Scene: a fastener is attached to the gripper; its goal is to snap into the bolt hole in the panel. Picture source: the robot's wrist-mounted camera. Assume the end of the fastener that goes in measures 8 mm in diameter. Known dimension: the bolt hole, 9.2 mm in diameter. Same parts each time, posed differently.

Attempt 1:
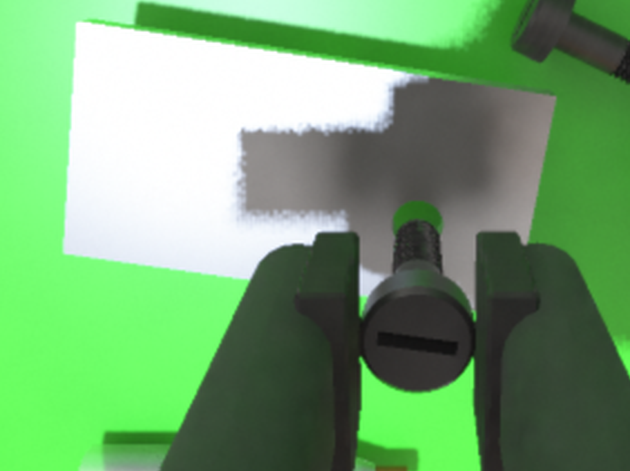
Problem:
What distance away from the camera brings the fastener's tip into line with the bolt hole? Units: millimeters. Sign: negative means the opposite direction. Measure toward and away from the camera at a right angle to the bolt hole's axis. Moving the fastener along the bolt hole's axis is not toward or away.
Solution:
0.0
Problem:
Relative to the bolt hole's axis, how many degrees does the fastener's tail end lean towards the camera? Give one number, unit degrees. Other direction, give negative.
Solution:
0
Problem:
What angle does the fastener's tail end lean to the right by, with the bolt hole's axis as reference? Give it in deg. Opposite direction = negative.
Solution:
0
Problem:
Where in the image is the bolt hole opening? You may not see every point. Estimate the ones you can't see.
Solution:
(417, 225)

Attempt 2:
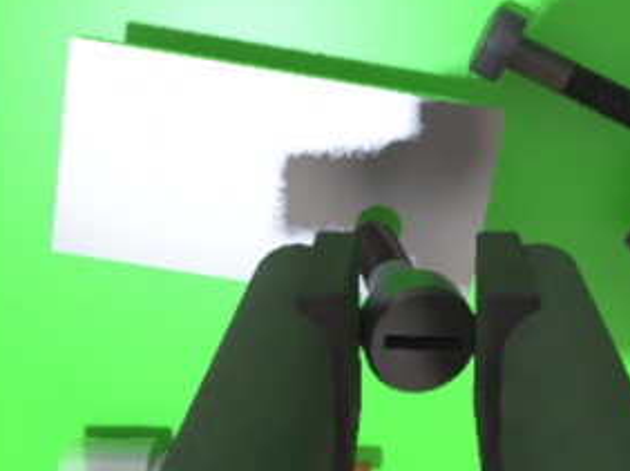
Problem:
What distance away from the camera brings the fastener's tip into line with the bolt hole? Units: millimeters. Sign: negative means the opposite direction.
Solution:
4.4
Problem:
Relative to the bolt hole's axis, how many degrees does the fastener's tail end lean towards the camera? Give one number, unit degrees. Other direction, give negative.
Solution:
-1
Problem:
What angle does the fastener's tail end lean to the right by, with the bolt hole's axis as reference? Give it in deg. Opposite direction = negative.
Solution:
13
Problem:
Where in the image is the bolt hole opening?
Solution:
(378, 228)

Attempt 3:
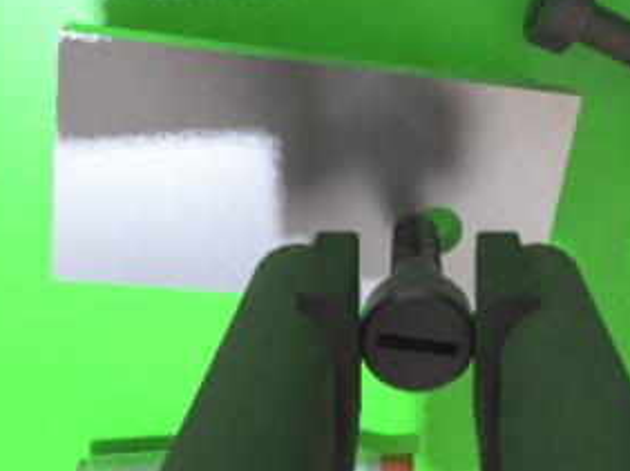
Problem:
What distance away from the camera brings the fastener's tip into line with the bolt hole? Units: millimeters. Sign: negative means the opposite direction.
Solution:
1.0
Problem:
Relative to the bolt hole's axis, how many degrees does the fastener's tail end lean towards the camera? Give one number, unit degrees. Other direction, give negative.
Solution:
6
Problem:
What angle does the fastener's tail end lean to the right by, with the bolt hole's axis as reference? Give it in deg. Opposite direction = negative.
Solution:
-5
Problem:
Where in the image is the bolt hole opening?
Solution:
(436, 231)

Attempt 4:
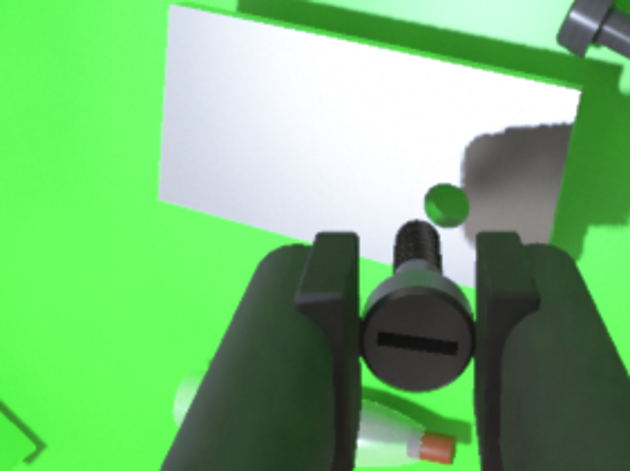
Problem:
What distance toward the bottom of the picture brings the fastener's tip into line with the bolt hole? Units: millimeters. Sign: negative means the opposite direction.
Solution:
-0.4
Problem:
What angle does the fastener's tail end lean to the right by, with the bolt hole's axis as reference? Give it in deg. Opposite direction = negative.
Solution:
18
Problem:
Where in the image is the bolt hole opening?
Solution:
(446, 205)

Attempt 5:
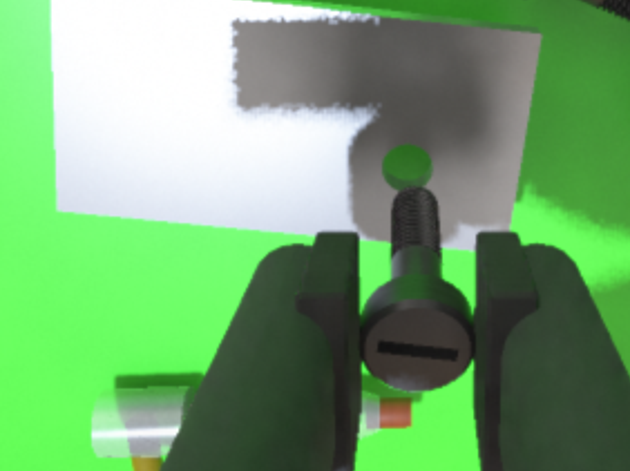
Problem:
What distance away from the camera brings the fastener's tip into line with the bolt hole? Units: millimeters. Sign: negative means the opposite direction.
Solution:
-2.4
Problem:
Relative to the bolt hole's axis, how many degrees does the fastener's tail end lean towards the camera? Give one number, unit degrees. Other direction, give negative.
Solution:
-6
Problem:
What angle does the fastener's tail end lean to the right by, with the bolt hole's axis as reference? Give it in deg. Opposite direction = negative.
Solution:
0
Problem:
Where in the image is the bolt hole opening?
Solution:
(407, 168)

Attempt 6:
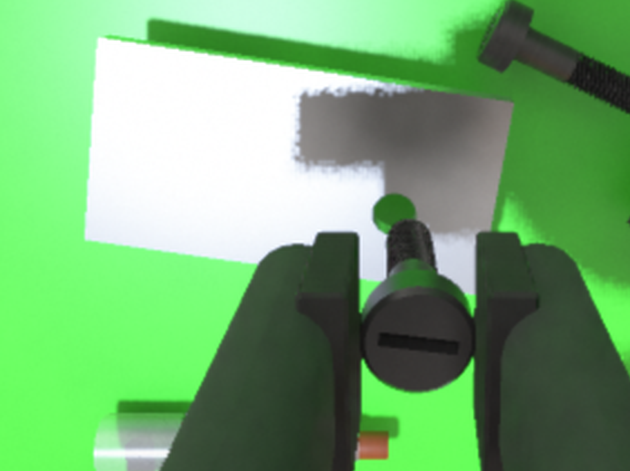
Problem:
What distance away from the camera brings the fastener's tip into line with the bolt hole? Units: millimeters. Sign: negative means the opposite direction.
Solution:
5.8
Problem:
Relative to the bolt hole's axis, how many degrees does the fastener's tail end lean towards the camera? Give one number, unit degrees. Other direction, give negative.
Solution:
0
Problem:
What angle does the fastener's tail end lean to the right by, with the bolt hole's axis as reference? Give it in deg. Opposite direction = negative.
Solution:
2
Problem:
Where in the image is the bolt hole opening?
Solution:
(394, 214)

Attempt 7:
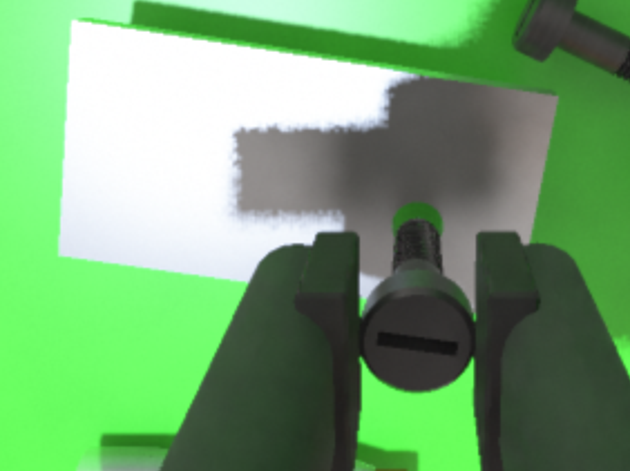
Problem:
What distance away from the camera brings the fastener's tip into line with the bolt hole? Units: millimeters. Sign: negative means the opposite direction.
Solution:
-0.2
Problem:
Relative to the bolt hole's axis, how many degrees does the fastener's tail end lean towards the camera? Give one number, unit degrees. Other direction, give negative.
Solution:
0
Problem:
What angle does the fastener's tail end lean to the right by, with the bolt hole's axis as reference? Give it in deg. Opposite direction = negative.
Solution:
0
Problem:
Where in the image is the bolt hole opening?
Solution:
(417, 226)

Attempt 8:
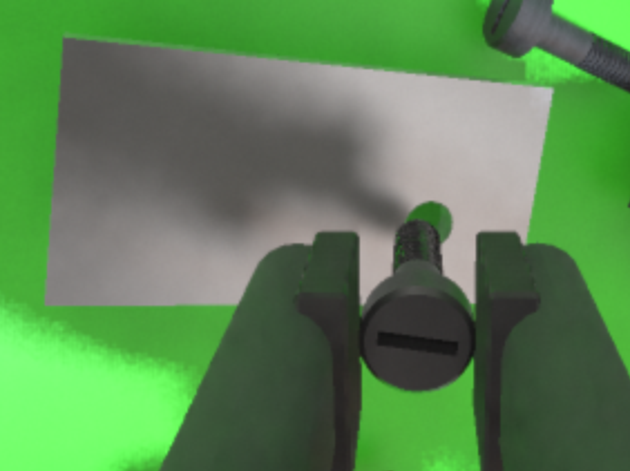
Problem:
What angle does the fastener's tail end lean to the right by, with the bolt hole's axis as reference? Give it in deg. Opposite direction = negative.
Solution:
-20
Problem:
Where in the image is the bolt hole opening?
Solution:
(428, 225)
